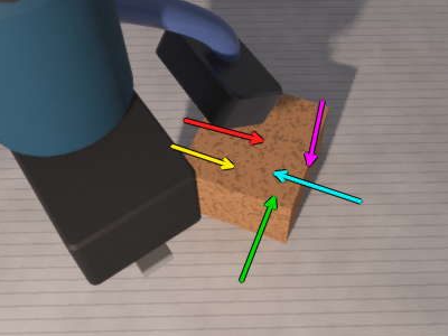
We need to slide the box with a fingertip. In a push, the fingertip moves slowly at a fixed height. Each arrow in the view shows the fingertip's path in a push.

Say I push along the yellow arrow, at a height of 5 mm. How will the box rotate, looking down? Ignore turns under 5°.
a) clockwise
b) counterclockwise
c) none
c
